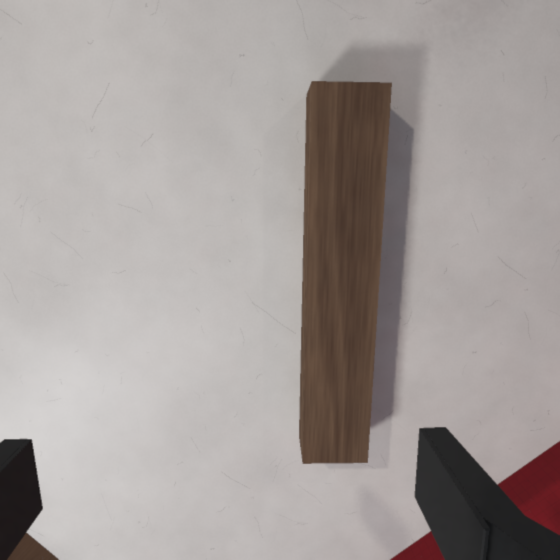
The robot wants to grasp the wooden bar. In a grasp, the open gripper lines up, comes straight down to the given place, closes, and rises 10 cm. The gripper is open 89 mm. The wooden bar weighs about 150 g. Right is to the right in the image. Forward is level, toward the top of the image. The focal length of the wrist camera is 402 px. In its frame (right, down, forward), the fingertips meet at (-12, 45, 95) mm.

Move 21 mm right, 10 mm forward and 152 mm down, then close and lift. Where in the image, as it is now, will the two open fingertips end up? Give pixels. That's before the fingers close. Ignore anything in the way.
(212, 285) and (360, 282)

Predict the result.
A finger hits the wooden bar on the way in.
